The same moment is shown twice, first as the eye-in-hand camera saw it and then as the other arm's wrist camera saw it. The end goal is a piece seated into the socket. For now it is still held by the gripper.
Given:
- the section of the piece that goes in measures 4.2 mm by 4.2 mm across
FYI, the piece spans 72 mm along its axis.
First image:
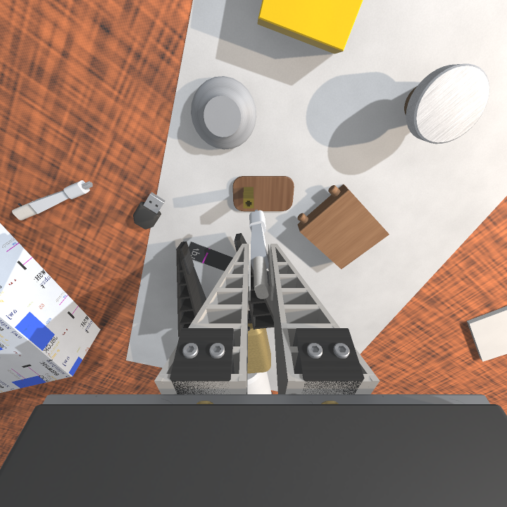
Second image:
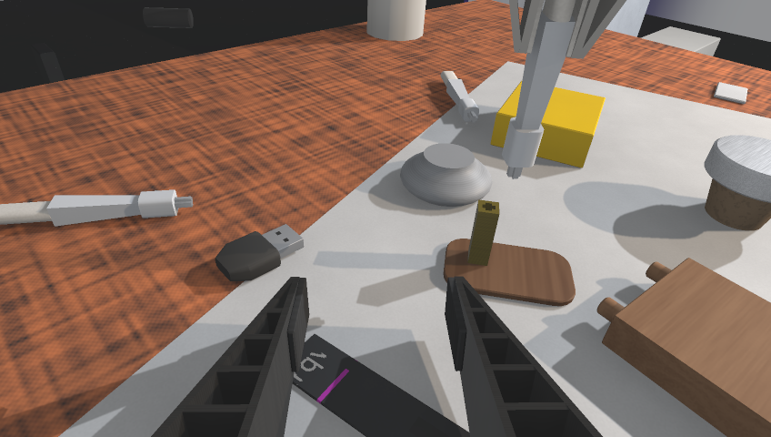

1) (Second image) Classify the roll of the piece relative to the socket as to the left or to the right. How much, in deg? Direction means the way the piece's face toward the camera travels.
Unclear from this view: somewhere between 0° and 35° right. I'd look again from closer, or from another side.
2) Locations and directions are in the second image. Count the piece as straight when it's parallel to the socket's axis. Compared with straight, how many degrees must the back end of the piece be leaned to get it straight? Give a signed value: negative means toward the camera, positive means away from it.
+5°
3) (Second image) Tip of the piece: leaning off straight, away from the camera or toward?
Away
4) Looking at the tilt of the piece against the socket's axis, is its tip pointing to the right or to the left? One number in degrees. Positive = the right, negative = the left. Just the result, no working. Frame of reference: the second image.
-1
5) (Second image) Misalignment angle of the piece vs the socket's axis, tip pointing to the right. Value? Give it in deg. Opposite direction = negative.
-1
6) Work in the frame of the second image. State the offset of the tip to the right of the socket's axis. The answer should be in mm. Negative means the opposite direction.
5.7
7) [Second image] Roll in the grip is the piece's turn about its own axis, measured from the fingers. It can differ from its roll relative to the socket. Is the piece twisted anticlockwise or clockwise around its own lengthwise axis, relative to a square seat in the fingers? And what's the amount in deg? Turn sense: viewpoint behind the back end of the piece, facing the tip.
Hard to tell from this view: probably between 9° anticlockwise and 44° anticlockwise. I'd look again from closer, or from another side.
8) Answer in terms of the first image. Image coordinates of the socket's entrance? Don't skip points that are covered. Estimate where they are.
(248, 203)
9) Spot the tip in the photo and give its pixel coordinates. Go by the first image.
(257, 212)
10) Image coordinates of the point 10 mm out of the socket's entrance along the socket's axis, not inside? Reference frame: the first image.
(248, 209)
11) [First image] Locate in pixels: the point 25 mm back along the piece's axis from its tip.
(258, 233)
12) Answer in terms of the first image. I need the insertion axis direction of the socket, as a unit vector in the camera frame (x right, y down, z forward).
[0.00, -0.54, 0.84]
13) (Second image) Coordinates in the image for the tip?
(513, 175)
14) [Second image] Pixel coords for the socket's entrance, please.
(488, 206)
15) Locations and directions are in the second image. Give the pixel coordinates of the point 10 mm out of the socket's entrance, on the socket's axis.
(493, 182)
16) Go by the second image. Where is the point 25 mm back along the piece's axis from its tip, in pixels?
(531, 108)
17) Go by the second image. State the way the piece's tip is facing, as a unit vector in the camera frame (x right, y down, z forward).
[-0.04, 0.75, 0.67]
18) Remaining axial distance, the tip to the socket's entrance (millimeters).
13.9 mm
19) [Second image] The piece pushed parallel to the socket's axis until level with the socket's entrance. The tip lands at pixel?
(505, 209)
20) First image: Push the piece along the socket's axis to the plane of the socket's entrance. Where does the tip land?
(256, 203)
